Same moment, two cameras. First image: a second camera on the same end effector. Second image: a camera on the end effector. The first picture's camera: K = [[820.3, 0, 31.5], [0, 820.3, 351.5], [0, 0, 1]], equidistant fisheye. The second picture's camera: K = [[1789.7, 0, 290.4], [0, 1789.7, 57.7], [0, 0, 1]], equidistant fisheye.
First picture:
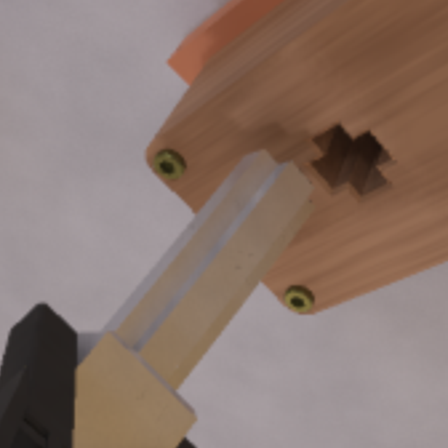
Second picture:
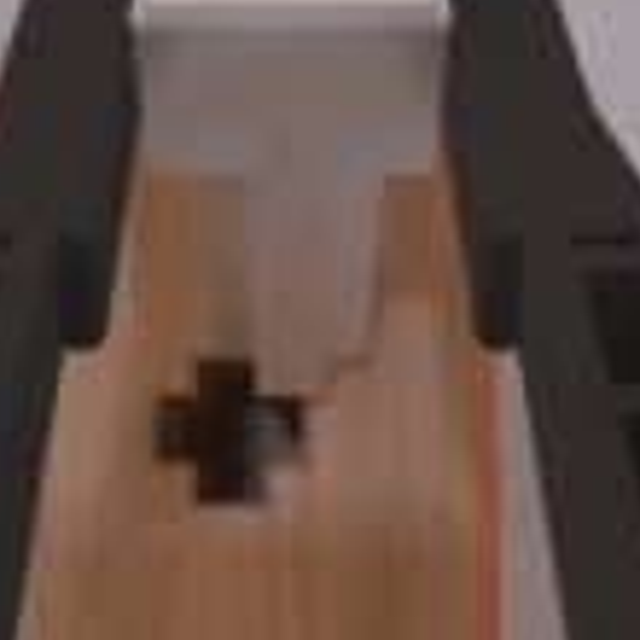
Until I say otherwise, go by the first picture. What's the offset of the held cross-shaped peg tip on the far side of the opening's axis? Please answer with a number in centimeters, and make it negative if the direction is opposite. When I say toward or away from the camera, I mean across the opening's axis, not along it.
0.47
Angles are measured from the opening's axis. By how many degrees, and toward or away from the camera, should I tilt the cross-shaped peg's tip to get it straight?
16 degrees, away from the camera.
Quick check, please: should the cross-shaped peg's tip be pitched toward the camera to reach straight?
No
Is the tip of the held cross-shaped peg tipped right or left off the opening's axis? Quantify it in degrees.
right, 11°
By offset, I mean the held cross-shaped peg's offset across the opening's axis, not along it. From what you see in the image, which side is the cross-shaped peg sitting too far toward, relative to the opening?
The left
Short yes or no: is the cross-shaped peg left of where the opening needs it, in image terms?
Yes
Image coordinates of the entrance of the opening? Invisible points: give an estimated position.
(349, 163)
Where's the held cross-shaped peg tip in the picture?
(280, 180)
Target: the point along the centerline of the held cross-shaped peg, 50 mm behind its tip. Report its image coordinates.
(108, 397)
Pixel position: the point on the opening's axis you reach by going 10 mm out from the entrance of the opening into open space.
(336, 197)
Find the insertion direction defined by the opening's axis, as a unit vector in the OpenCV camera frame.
[0.48, -0.72, 0.49]
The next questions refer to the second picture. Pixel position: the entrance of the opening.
(228, 428)
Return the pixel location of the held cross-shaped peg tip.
(290, 329)
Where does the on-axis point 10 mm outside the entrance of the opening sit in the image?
(221, 422)
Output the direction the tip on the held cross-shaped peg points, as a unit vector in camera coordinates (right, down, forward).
[0.00, 0.57, 0.82]
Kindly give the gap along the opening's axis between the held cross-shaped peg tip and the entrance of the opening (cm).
0.67 cm
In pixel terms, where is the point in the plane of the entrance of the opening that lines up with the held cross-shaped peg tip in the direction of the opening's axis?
(292, 336)
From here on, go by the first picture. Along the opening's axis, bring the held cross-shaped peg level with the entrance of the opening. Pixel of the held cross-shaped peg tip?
(291, 158)
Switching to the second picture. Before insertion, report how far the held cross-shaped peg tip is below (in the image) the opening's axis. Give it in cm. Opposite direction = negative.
-0.91
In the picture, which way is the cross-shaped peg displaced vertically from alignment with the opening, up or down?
Up
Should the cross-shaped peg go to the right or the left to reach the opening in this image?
The left
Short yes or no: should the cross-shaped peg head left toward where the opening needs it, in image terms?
Yes
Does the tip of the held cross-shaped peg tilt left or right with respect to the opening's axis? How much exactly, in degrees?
left, 1°
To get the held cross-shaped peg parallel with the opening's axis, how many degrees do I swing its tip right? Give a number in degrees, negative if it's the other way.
1
